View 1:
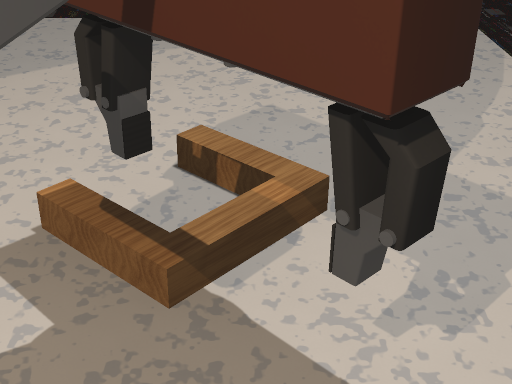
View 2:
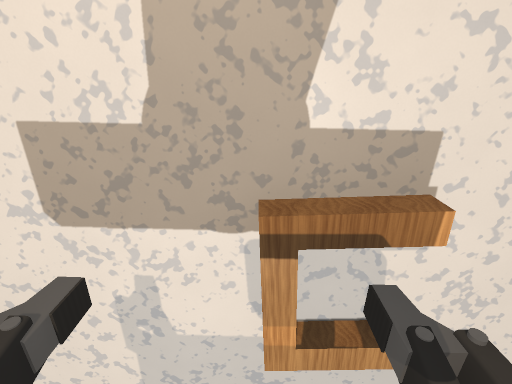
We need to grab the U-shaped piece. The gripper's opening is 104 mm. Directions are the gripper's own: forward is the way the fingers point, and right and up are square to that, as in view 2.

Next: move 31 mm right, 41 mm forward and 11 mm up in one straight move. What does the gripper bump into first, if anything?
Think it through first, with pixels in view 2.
Path of the gripper's tip: (227, 294) to (298, 219)
Height above the table: 43 mm to 2 mm
After 32 mm, a finger hits the U-shaped piece at (390, 247).
Answer: The U-shaped piece

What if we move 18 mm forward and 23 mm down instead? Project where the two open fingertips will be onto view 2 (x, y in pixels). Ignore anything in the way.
(122, 301) and (342, 307)

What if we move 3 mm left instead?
(81, 291) and (357, 298)

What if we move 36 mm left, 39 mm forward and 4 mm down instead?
(64, 240) and (266, 245)

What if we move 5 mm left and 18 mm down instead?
(85, 326) and (343, 333)

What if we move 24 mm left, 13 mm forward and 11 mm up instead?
(44, 245) and (300, 252)

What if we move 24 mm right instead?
(152, 292) and (430, 299)

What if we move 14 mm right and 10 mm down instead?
(130, 311) and (397, 318)

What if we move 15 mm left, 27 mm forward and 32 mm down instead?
(103, 302) and (306, 307)
